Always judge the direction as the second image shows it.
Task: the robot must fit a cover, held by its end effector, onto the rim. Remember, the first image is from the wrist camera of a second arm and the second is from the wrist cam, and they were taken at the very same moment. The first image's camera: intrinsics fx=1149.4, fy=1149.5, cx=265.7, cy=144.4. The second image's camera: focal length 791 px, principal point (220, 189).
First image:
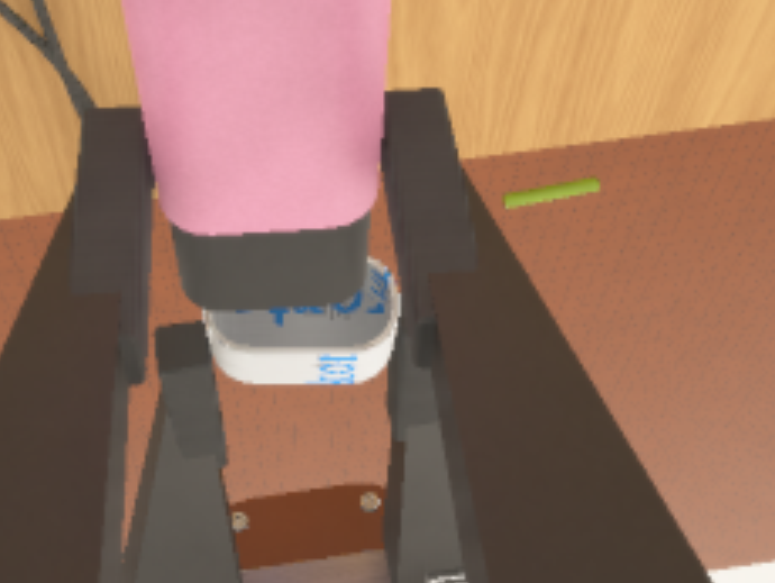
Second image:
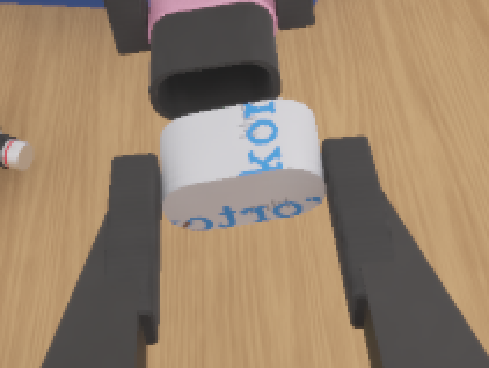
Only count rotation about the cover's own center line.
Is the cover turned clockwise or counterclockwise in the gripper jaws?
Counterclockwise

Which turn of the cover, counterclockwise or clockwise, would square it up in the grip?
Clockwise
